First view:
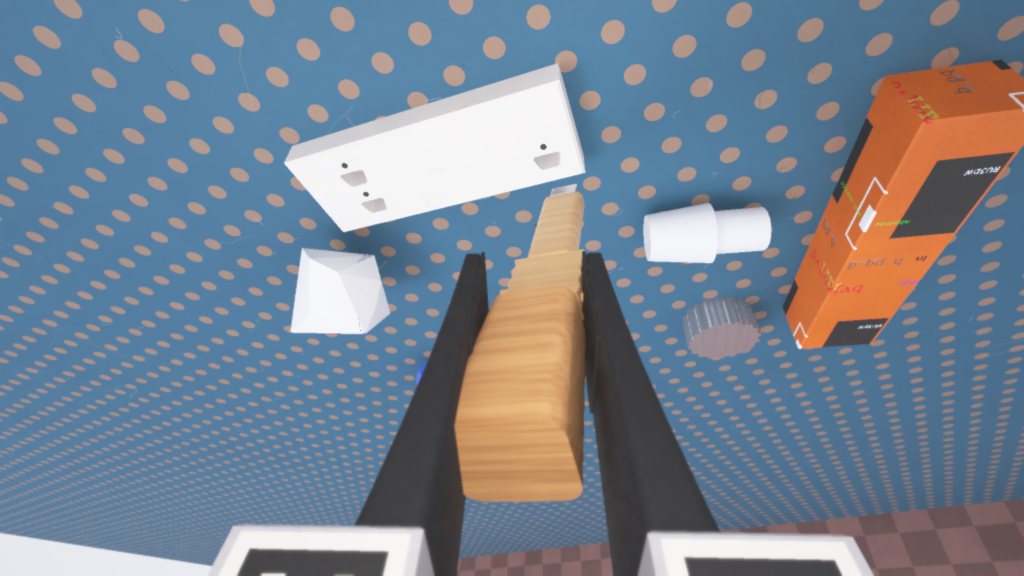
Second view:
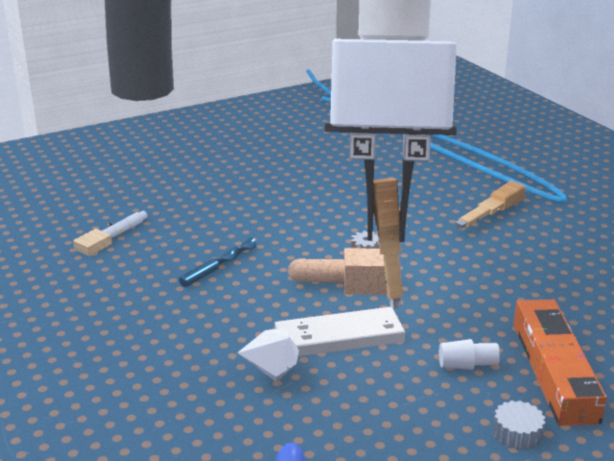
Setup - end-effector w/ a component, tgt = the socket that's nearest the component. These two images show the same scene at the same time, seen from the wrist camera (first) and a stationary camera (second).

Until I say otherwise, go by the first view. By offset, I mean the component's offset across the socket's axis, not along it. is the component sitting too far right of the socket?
yes
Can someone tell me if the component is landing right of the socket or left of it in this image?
It's landing right of it.
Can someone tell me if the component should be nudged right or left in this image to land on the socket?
It should be nudged left.
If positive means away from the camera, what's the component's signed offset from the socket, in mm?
-1 mm
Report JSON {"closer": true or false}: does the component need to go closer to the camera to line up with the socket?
{"closer": false}
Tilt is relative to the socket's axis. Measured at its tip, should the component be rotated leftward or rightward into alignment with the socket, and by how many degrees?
Leftward, 7°
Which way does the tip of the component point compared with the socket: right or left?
Right
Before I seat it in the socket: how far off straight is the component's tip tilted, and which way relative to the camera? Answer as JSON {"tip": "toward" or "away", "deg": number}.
{"tip": "away", "deg": 19}
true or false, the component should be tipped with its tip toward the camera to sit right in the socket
true
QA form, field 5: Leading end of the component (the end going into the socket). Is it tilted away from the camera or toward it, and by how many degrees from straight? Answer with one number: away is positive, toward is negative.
19°
